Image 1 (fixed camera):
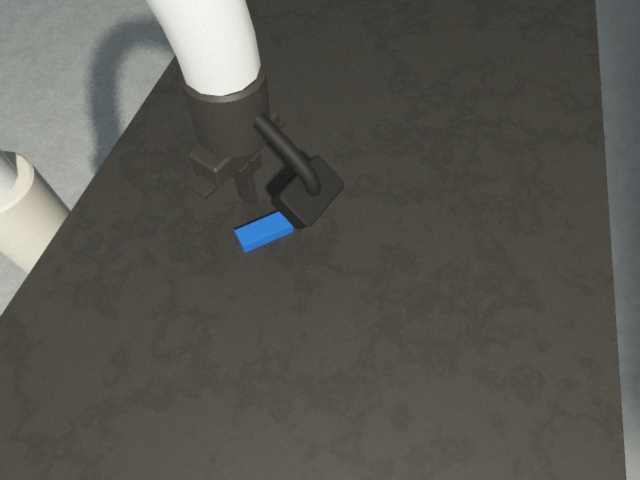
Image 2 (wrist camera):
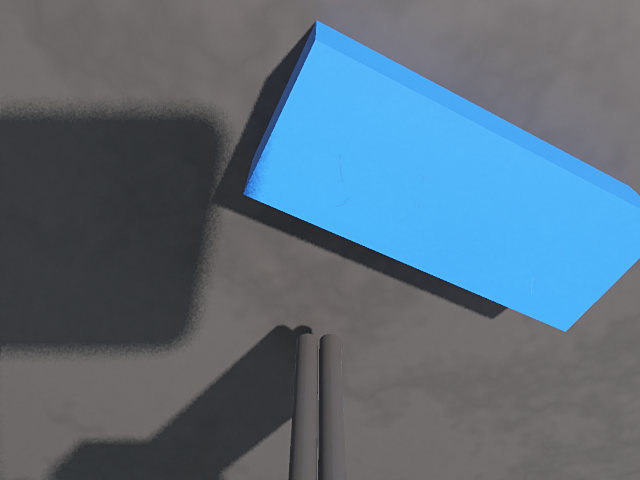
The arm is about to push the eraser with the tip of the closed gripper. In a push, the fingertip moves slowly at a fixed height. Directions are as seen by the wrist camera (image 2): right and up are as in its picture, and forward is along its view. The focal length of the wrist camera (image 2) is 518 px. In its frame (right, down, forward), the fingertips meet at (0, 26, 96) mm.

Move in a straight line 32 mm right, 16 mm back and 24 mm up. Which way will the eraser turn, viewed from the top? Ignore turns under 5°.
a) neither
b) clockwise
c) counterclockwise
c

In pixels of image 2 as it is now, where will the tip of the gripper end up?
(524, 248)
